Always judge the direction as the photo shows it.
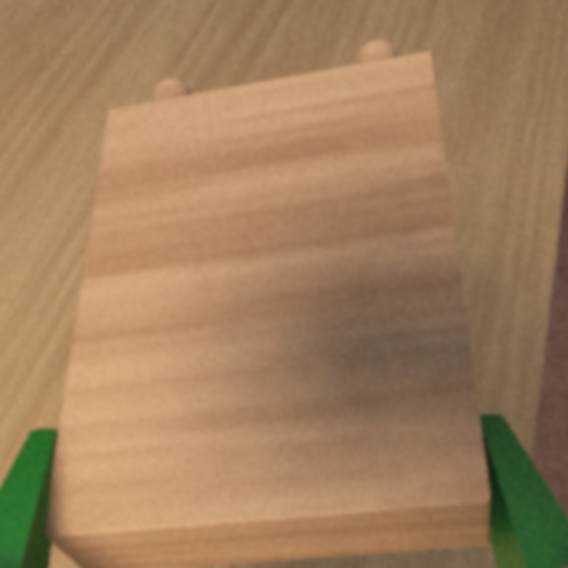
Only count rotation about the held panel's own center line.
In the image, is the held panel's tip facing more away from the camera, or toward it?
Away

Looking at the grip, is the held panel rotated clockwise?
No
